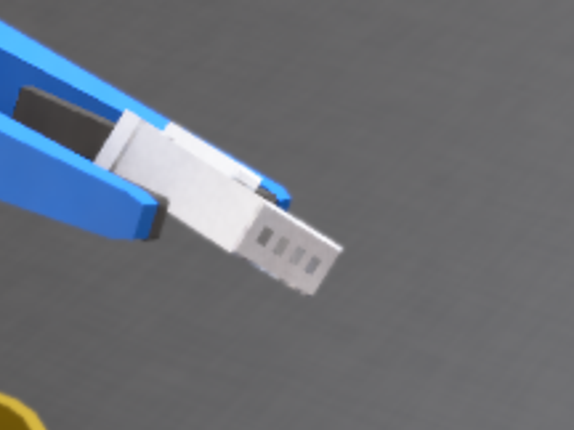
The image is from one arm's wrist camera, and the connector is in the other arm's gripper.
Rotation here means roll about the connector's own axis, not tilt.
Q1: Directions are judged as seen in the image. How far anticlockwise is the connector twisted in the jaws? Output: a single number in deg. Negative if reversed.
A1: -17
